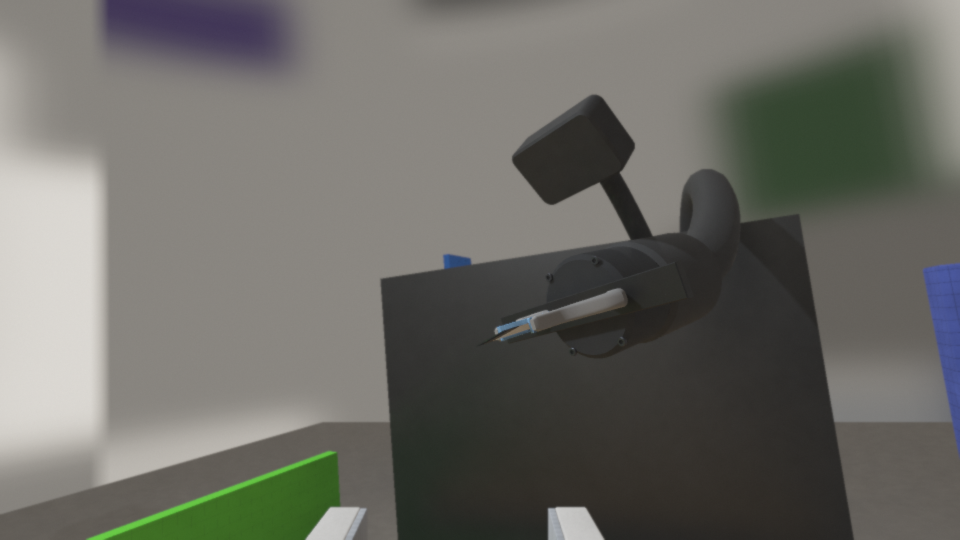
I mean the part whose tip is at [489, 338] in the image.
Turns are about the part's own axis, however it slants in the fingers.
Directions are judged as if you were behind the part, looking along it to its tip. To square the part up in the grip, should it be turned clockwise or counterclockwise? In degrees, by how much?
Counterclockwise, 9 deg

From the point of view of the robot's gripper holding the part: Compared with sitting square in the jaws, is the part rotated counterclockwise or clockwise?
Clockwise
